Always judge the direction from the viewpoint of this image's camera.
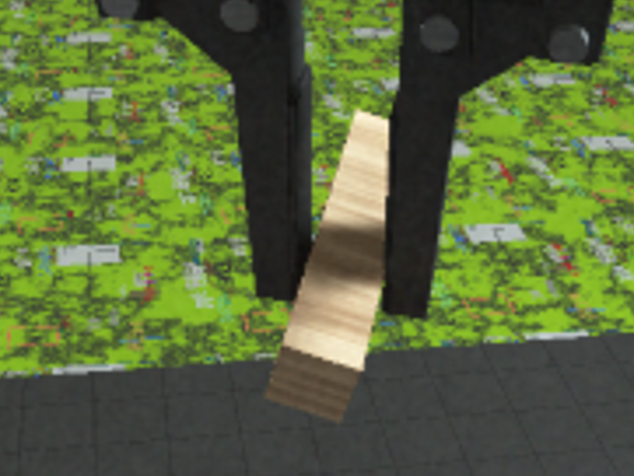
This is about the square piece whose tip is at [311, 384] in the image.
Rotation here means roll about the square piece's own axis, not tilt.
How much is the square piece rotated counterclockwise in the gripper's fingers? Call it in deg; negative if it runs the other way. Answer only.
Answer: -15

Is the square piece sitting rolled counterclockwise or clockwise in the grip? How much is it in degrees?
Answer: clockwise, 15°
